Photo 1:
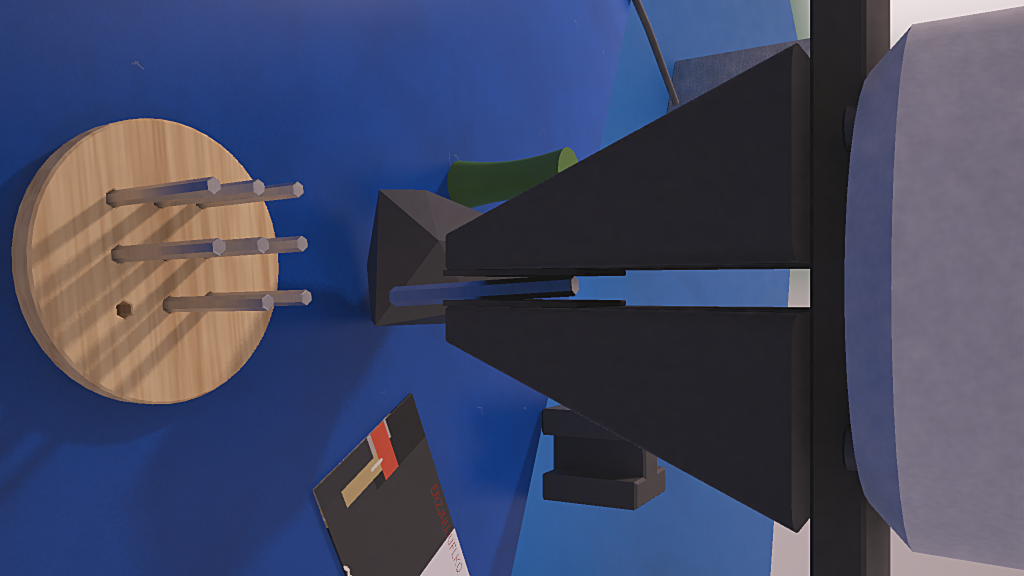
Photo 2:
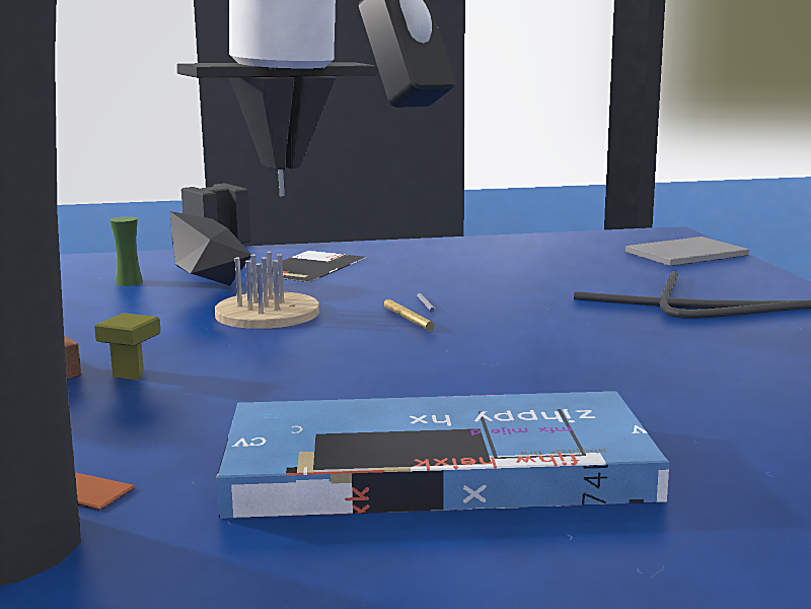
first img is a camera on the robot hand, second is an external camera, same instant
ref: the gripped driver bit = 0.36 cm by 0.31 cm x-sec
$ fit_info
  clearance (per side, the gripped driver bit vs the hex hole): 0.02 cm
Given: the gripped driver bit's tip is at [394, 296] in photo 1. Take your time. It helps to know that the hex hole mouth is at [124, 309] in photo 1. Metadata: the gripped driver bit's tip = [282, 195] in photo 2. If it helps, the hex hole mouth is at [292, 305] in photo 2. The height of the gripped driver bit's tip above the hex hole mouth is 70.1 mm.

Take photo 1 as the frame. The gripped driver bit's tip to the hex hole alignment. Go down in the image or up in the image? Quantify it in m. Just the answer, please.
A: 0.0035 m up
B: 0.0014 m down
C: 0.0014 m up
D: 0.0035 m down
B
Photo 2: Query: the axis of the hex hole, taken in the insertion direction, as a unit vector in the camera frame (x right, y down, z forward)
[0.01, 0.96, 0.27]
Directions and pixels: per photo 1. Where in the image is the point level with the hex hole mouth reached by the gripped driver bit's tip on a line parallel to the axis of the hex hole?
[143, 303]
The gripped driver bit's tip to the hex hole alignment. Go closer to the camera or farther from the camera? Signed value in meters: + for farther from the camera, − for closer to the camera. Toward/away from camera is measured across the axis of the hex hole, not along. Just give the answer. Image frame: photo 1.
-0.0045
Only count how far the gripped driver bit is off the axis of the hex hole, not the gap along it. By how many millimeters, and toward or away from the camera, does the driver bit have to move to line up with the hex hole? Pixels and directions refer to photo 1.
4.5 mm toward the camera.
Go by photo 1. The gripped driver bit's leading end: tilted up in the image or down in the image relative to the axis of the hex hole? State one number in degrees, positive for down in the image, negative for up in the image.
1.8
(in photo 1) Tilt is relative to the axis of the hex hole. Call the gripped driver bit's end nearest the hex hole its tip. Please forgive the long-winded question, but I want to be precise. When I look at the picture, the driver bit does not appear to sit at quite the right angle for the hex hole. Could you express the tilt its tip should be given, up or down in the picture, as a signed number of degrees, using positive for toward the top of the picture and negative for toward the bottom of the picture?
+1.8°
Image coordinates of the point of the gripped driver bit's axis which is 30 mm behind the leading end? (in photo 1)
[542, 287]
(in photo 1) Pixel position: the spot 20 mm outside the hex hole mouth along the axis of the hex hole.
[185, 308]
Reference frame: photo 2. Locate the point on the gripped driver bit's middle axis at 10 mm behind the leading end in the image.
[281, 179]
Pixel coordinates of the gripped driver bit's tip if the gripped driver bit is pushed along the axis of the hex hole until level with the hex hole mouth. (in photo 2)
[286, 304]
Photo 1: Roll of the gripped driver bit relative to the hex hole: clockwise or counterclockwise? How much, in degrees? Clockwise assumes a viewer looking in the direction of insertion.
Clockwise, 4.5 degrees
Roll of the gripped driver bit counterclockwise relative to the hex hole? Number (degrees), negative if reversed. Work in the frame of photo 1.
-4.5
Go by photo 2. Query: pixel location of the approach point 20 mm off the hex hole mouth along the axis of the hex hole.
[291, 275]
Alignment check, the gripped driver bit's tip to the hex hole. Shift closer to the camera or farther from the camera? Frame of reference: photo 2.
Closer
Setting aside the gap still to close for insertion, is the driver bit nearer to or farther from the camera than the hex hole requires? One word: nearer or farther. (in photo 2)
farther
